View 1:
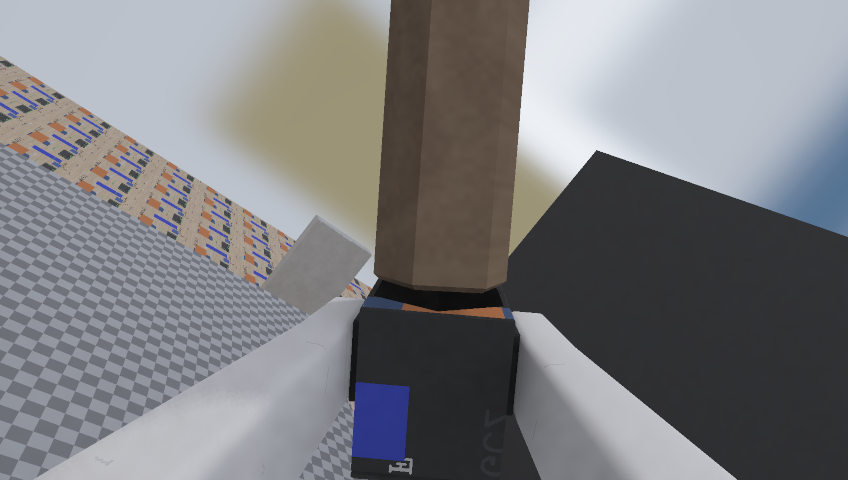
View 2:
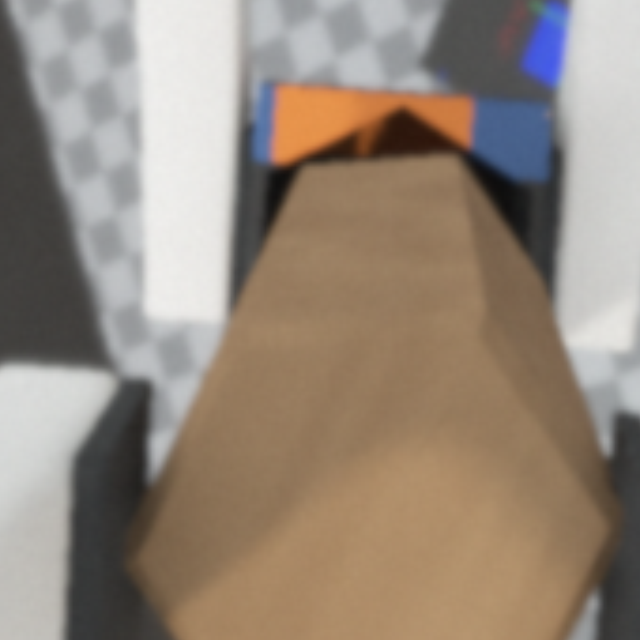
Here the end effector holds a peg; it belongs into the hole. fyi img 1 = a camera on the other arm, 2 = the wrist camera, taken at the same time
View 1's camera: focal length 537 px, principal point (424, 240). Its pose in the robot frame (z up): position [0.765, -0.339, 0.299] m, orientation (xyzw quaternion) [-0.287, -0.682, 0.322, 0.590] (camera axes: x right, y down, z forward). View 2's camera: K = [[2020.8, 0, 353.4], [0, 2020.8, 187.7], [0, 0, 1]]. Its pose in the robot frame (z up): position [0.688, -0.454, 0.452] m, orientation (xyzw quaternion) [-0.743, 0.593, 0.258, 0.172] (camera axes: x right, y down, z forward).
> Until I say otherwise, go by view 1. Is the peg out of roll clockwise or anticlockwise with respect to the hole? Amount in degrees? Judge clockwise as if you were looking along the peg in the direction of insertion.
22° clockwise
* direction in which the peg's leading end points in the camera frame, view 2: [0.03, -0.12, 0.99]
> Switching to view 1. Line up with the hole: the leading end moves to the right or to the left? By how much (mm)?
0.1 mm left
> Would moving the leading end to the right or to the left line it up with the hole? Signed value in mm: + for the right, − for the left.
-0.1
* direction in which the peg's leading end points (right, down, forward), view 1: [-0.07, 0.99, 0.08]
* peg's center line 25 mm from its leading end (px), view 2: (386, 337)
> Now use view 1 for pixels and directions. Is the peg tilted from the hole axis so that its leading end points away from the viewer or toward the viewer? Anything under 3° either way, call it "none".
toward
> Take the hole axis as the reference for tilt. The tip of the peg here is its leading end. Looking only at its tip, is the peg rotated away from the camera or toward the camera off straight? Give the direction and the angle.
Toward the camera, 4°
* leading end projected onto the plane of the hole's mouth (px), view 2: (390, 288)
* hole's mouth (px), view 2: (393, 258)
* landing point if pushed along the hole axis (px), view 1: (440, 288)
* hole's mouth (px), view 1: (439, 291)
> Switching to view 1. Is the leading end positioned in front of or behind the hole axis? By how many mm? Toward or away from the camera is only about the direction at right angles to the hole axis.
3.2 mm behind
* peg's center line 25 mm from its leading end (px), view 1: (448, 174)
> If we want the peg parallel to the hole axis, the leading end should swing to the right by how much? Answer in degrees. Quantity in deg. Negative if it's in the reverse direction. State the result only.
0
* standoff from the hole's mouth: 1.6 mm
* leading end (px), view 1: (440, 282)
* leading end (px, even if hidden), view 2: (390, 289)
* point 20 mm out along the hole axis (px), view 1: (446, 204)
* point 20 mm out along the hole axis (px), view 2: (391, 275)
